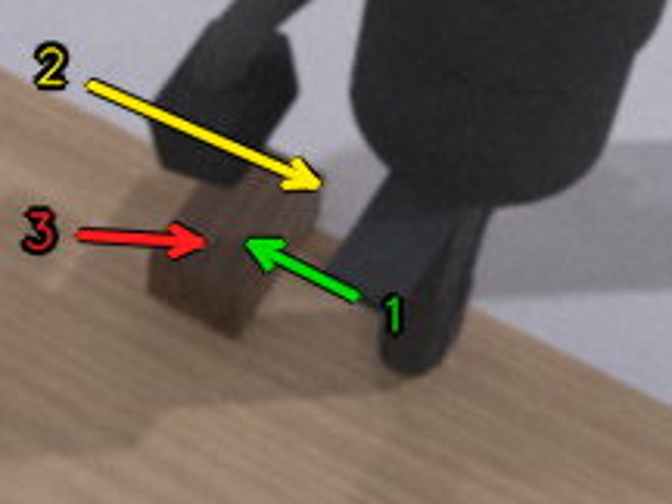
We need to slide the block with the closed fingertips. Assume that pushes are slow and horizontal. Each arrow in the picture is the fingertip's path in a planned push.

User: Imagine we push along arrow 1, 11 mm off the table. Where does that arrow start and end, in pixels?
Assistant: From [354, 295] to [252, 244]

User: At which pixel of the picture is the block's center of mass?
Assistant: [236, 234]

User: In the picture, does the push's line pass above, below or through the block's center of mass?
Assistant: Through it

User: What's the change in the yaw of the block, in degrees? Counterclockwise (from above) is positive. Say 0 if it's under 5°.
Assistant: 0
